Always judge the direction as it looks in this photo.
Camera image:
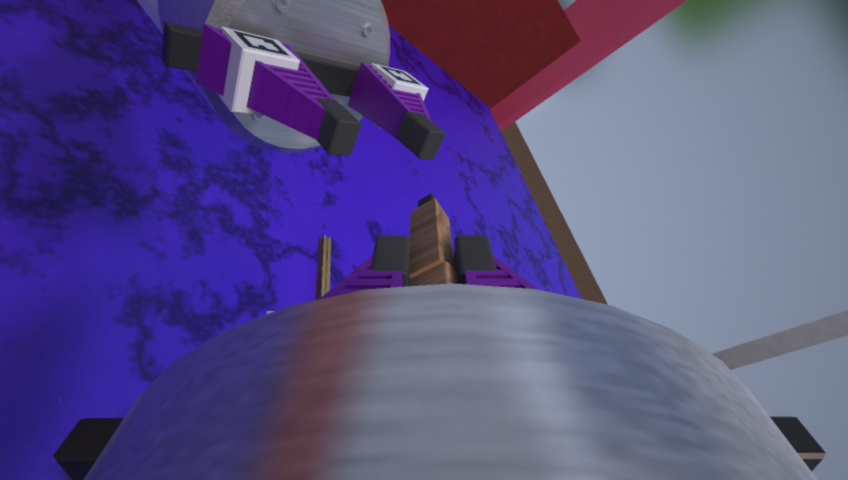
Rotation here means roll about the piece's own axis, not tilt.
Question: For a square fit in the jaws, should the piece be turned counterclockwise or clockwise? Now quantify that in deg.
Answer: Clockwise, 32°
